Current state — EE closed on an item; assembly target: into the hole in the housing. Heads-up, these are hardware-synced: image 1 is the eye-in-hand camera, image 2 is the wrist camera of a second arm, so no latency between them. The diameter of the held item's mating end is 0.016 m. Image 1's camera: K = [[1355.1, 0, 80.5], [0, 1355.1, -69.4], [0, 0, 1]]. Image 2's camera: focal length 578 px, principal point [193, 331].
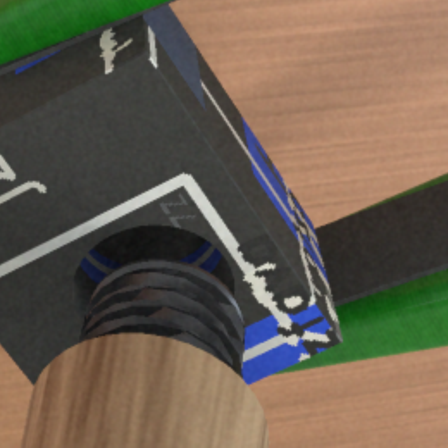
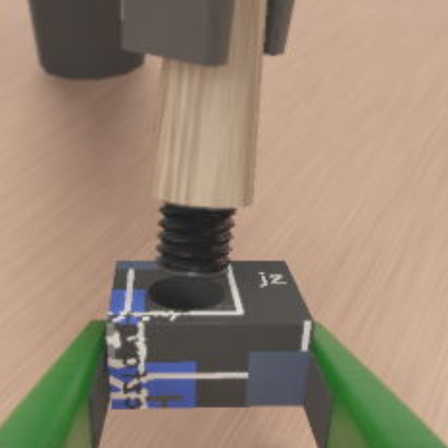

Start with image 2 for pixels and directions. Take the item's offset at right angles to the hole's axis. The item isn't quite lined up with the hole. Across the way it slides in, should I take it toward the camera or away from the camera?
away

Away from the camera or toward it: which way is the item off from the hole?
toward

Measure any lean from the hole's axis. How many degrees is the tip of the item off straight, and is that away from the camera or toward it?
9°, toward the camera

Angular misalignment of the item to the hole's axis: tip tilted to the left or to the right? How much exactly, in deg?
4° left

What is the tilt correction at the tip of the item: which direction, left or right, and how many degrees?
Right, 4°

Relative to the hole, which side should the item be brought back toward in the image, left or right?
Left

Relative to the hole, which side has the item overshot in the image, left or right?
Right
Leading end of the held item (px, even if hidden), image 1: [166, 319]
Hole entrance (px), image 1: [153, 291]
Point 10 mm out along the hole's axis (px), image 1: [158, 360]
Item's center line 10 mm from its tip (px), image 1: [153, 392]
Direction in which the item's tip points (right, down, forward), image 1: [0.17, -0.41, 0.90]
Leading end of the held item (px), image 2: [191, 269]
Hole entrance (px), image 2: [186, 292]
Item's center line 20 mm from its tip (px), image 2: [201, 169]
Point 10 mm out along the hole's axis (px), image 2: [187, 248]
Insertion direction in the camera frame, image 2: [-0.02, 0.87, 0.50]
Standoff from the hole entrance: 6 mm
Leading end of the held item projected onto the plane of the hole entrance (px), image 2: [191, 295]
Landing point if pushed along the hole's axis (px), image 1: [162, 279]
